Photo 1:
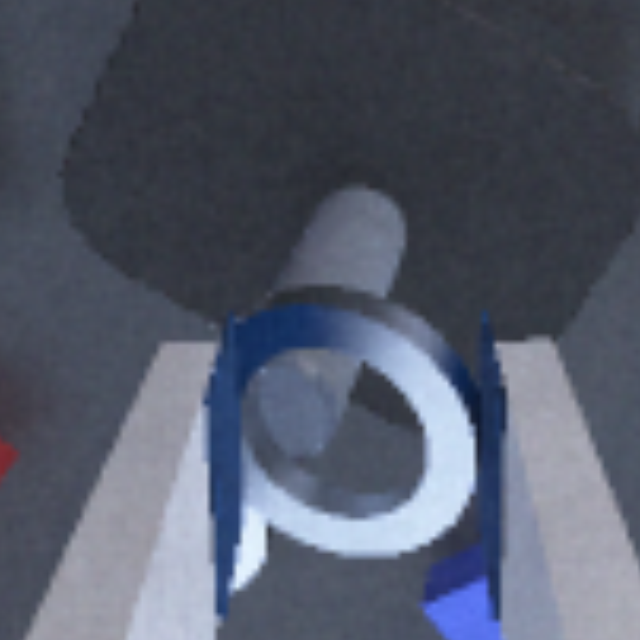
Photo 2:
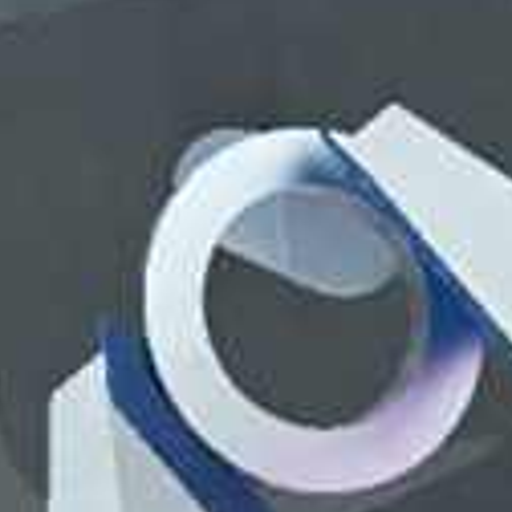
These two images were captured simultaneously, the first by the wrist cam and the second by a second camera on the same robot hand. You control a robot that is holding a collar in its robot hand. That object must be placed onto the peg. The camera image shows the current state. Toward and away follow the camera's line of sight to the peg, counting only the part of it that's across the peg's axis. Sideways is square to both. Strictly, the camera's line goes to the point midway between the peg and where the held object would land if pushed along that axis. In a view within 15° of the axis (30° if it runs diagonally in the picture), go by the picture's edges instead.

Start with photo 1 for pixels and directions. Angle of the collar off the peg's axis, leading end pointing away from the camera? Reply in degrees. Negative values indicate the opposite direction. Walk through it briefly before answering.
Leading end at (348, 413)
10 mm back along its center line: (307, 473)
If it were straight, that would be at (329, 466)
The difference has a component of 15.6 px away from the camera
At about 9.98 px/mm, that's 15.6 / 9.98 = 1.6 mm
Its back end leans asin(1.6 / 10) = 9° that way, so its leading end points toward the camera
Answer: -9

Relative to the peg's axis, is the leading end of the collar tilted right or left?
Right

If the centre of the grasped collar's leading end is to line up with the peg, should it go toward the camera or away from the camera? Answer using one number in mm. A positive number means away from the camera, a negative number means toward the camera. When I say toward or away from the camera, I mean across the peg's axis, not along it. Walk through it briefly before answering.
Photo 1: leading end at (348, 413), peg at (274, 413)
Photo 2: leading end at (300, 309), peg at (345, 219)
Let g be the gap along the axis, d the offset away from photo 1's camera, and s the offset to the right in photo 1
s ≈ 6.3 mm
In photo 1 it looks -2.9 mm out along the axis: 0.5 g + 0.86 d - 0.04 s = -2.9
In photo 2 it looks -1.7 mm out along the axis: 0.25 g - 0.55 d - 0.79 s = -1.7
Solving: g = 2.8 mm, d = -4.7 mm
Answer: 4.7

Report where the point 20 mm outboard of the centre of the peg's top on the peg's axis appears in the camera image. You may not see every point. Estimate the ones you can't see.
(223, 524)

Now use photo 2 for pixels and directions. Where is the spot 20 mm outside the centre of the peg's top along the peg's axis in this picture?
(417, 240)

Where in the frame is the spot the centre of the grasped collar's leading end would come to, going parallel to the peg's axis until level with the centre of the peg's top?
(292, 305)

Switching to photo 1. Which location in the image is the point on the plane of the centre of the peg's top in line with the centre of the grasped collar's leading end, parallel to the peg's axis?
(354, 398)
